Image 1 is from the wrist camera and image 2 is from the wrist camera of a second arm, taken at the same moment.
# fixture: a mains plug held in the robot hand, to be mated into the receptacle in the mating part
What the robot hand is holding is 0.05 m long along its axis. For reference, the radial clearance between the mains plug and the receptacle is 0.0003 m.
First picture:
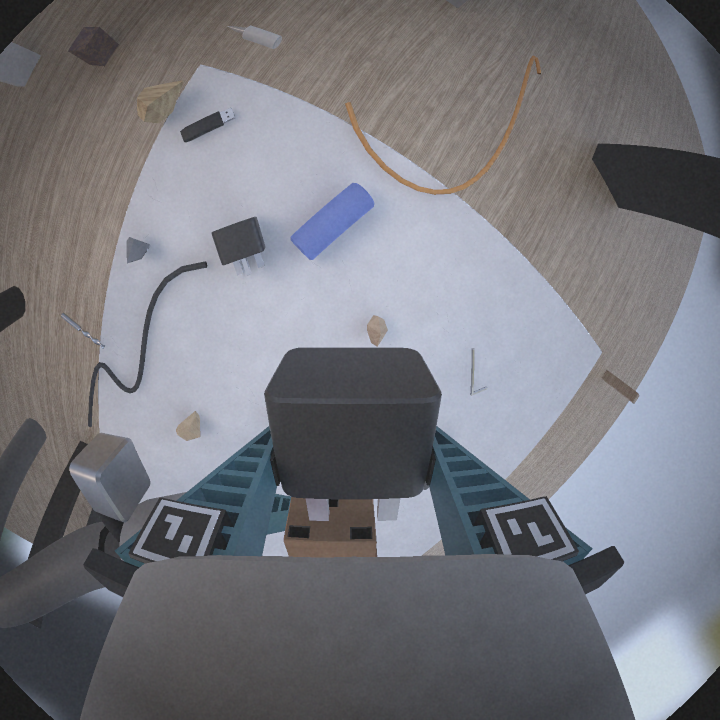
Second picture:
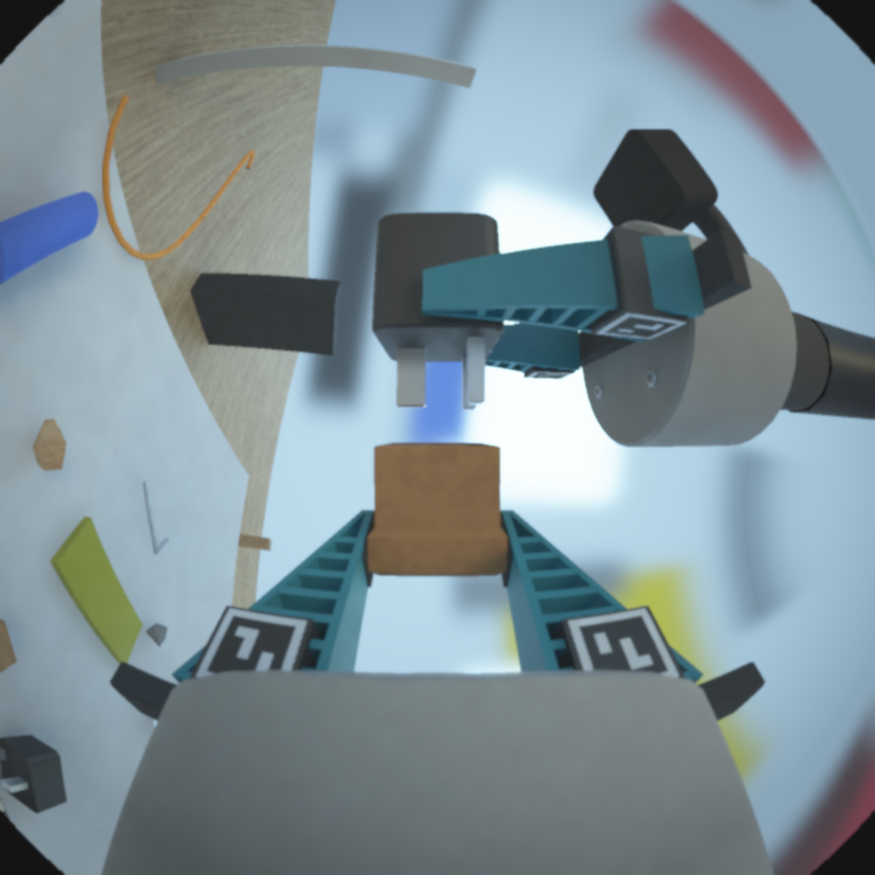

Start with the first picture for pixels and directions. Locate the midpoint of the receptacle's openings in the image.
(331, 512)
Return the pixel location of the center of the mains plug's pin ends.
(352, 496)
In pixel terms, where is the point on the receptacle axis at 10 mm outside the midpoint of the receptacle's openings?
(329, 495)
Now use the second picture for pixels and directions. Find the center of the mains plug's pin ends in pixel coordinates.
(438, 407)
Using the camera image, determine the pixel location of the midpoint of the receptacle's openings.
(437, 443)
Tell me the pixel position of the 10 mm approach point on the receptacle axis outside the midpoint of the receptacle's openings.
(437, 404)
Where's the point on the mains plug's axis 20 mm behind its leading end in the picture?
(438, 337)
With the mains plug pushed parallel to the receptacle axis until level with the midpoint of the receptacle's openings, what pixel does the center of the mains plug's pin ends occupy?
(438, 442)
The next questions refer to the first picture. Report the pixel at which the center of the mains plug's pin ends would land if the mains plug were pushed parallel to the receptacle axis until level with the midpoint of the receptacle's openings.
(353, 513)
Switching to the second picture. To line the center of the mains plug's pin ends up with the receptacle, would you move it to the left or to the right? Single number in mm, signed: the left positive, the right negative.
0
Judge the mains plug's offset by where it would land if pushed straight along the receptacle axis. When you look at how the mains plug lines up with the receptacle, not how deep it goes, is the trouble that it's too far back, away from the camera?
Yes
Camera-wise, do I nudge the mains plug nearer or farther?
nearer
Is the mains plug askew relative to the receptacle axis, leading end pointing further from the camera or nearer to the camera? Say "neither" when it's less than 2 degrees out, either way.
neither
